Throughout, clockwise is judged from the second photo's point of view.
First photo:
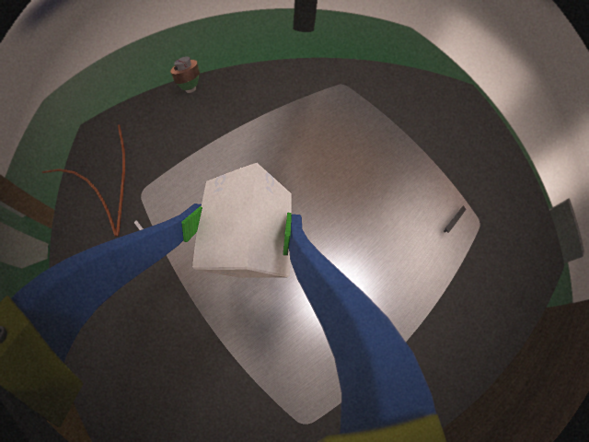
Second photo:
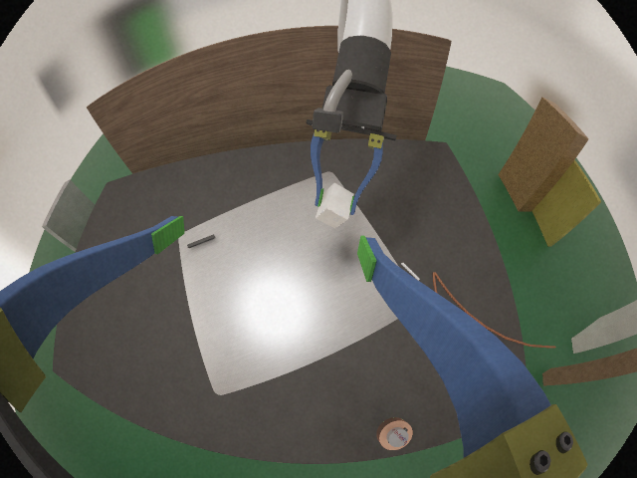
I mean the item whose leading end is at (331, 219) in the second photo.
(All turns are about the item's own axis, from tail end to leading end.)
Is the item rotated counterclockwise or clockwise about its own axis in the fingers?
clockwise
